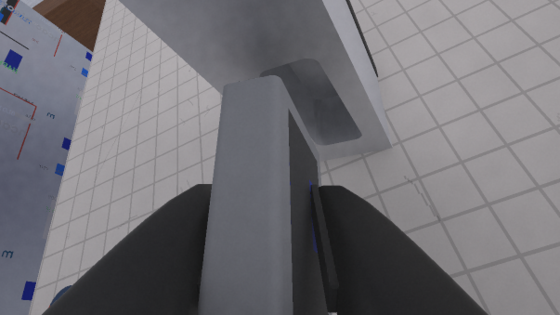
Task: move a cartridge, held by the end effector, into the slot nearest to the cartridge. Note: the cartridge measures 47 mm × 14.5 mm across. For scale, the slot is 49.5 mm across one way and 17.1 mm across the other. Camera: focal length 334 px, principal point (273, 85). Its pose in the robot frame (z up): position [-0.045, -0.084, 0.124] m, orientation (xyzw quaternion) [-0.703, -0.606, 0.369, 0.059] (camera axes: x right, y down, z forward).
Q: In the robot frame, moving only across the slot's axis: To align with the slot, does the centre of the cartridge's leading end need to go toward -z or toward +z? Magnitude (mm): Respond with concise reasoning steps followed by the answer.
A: Move to the right ≈ 11.6 mm, along [0.00, 0.93, -0.37]
Move away from the viewer ≈ 6.3 mm, along [0.00, -0.37, -0.93]
z: 11.6 × -0.37 + 6.3 × -0.93 = -10.2 mm
=> -z, 10.2 mm
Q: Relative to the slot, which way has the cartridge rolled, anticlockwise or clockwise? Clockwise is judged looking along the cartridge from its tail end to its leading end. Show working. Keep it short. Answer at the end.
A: Across its leading end, its midline runs from (254, 129) to (303, 122)
Matched to the slot, that would run from (256, 131) to (302, 120)
So it's rolled about 9° clockwise
=> Clockwise
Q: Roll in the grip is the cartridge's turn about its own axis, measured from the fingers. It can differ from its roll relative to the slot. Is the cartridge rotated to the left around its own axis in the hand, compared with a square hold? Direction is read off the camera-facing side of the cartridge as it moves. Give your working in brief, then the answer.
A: Across its leading end, its midline runs from (254, 129) to (303, 122)
Square in the fingers, that would run from (253, 125) to (304, 126)
So it's rolled about 19° to the left
=> Yes
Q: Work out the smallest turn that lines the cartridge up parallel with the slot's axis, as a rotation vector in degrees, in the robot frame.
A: [0, 0, 0]
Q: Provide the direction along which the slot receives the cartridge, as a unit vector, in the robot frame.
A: [-1.00, 0.00, 0.00]
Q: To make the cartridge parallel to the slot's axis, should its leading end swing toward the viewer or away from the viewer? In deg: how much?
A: 0°
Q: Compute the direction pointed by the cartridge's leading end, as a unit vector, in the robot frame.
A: [-1.00, 0.00, 0.00]
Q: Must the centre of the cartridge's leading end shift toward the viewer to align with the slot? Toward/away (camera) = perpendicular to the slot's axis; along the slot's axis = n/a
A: No
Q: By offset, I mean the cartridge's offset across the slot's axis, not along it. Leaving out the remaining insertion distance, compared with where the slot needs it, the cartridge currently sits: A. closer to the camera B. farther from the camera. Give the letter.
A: A
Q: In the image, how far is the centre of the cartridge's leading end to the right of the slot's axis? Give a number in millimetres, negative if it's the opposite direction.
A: -11.6
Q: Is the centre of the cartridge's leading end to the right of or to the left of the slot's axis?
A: Left
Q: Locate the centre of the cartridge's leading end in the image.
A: (278, 125)
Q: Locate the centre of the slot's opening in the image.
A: (317, 110)
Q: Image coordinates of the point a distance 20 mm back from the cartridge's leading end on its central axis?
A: (279, 196)
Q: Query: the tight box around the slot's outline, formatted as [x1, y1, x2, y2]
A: [254, 55, 364, 146]
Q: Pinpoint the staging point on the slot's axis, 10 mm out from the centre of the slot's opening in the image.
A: (319, 139)
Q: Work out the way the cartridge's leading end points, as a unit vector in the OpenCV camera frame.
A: [0.01, -0.81, 0.59]
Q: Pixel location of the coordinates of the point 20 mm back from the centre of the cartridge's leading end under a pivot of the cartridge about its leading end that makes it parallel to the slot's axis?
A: (279, 196)
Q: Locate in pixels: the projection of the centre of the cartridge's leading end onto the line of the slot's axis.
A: (319, 134)
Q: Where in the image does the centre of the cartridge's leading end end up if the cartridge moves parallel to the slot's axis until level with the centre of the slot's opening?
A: (278, 100)
